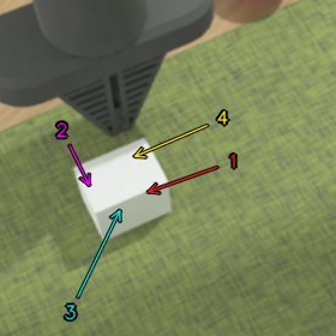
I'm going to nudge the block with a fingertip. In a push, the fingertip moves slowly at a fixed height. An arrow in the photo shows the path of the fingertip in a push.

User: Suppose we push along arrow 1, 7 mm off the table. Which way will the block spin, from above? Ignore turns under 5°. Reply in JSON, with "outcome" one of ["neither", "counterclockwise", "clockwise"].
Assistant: {"outcome": "neither"}
